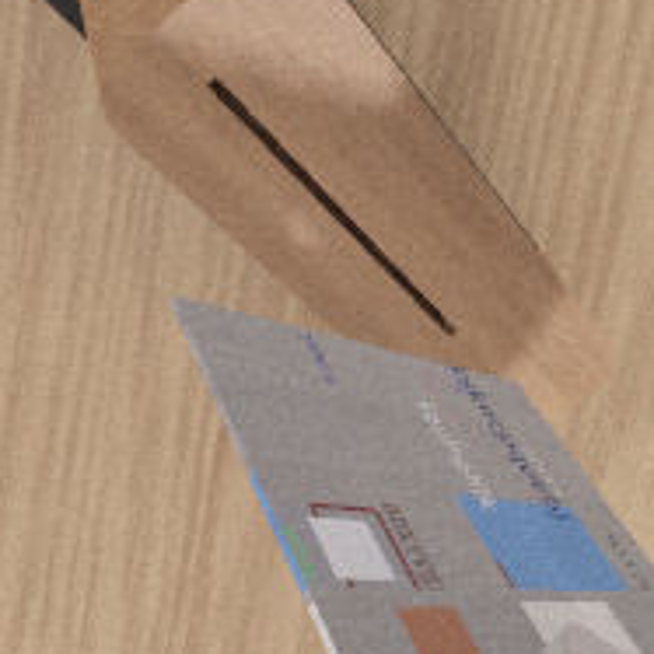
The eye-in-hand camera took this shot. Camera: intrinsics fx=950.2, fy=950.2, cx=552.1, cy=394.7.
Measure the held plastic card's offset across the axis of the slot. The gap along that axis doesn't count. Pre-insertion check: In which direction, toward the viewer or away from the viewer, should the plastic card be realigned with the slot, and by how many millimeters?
Toward the viewer, 2.5 mm
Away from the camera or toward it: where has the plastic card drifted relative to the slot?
Away from it
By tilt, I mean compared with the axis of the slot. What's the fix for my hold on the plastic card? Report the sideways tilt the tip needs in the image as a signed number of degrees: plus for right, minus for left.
3°
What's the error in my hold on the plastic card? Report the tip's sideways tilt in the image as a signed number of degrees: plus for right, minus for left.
-3°
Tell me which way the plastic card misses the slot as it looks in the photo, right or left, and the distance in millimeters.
Left, 5.4 millimeters
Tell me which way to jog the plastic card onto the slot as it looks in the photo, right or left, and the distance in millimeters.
Right, 5.4 millimeters
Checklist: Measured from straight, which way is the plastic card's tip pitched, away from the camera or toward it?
The tip is pitched 11° toward the camera.
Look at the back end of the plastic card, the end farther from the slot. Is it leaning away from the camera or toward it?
Away
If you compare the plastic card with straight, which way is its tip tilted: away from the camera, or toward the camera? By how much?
Toward the camera, 11 degrees
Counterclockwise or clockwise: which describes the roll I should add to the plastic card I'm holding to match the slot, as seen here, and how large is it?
Clockwise, 21°.
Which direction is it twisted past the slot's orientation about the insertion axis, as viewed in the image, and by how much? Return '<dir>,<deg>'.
counterclockwise,21
